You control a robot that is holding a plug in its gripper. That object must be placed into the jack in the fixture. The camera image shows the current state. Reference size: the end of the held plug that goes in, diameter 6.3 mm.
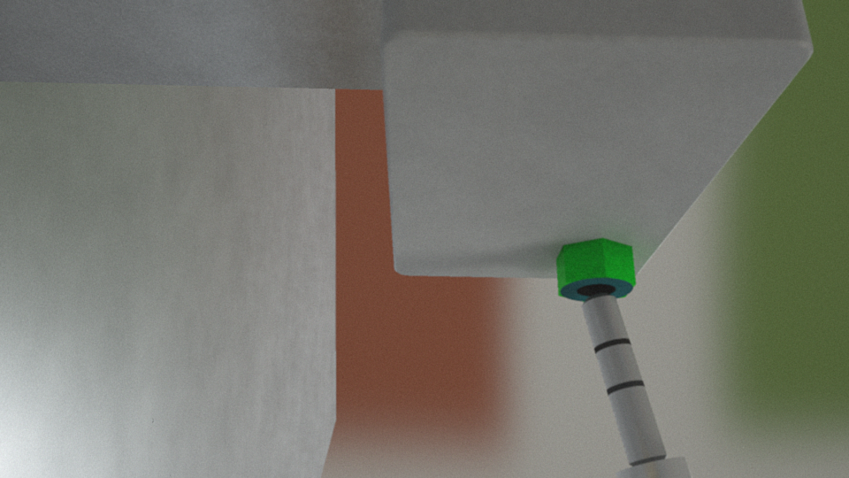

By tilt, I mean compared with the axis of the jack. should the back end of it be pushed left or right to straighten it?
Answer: left
